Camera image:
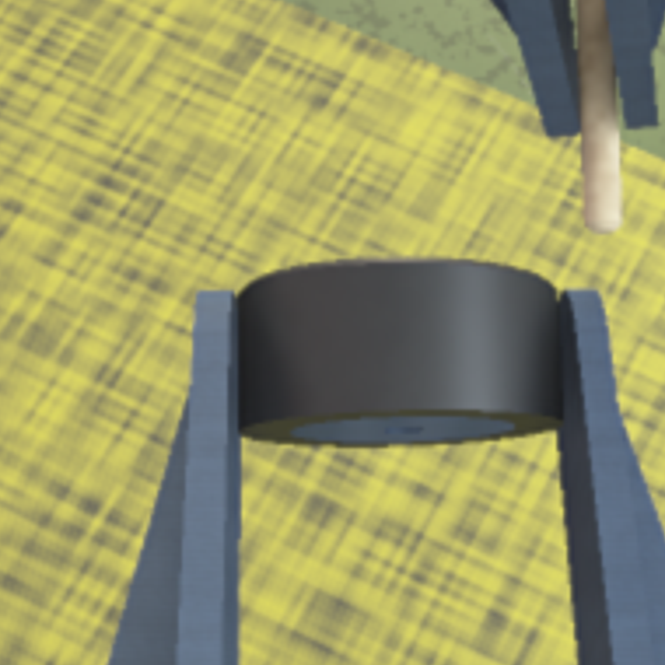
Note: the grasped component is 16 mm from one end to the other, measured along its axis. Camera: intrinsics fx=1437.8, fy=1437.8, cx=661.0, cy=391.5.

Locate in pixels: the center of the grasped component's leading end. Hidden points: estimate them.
[400, 291]
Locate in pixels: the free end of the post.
[603, 231]
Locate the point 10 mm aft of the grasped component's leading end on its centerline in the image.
[402, 377]
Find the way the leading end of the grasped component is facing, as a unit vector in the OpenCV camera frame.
[-0.05, -0.99, 0.13]
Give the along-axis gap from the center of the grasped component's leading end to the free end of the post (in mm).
3.2
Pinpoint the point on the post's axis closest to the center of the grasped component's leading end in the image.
[604, 261]
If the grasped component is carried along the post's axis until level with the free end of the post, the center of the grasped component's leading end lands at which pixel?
[399, 263]
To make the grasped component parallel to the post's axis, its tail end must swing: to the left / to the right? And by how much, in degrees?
0°
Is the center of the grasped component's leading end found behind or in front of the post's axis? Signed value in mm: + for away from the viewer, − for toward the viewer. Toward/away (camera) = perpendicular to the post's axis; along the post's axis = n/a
+15.8
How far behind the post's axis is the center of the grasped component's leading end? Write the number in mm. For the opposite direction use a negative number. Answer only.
+15.8
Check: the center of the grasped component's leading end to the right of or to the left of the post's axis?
Left
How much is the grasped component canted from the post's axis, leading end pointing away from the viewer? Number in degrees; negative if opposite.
+2
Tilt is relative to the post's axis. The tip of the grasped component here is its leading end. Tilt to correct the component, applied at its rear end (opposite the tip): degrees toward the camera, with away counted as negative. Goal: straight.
-2°
